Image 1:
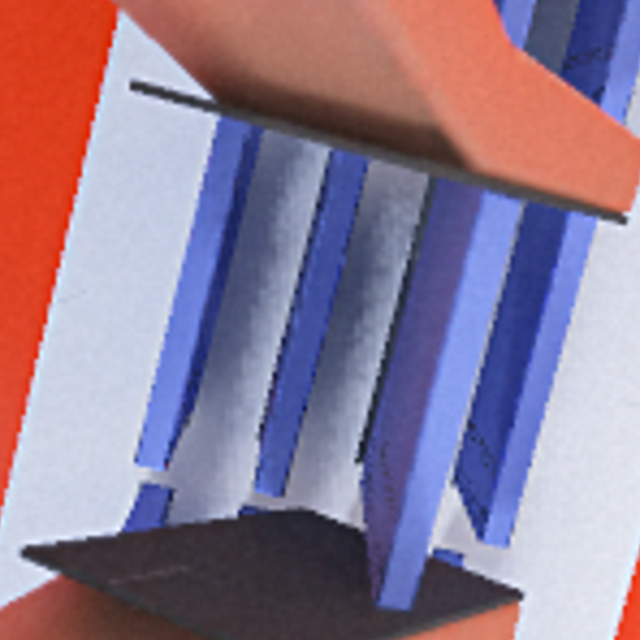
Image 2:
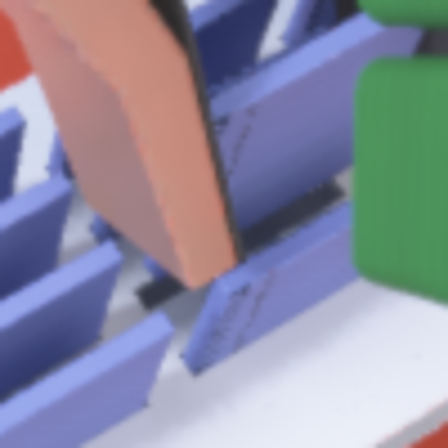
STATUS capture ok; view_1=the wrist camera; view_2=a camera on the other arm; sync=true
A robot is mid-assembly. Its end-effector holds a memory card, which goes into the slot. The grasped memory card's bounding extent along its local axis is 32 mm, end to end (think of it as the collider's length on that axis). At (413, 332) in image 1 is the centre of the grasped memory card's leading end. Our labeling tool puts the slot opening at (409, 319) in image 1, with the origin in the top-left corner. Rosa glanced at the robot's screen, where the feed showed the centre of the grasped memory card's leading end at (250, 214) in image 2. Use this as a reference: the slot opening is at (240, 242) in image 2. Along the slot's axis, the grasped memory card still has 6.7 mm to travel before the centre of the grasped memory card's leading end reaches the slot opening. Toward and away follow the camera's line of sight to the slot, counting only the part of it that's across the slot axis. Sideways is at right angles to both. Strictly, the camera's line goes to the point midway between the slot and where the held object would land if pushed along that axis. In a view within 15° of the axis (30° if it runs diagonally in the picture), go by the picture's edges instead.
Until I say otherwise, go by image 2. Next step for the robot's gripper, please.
It's lined up and straight, so guide it straight in.
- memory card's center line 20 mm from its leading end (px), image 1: (431, 372)
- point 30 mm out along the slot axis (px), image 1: (440, 375)
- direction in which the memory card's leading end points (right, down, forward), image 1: [-0.18, -0.16, 0.97]
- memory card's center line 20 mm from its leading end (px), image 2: (290, 118)
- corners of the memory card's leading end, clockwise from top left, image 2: (142, 264), (342, 148), (355, 165), (155, 282)
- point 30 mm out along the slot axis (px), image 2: (303, 99)
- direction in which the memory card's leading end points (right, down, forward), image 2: [-0.03, 0.48, 0.88]
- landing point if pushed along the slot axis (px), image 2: (238, 242)
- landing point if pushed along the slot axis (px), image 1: (407, 321)
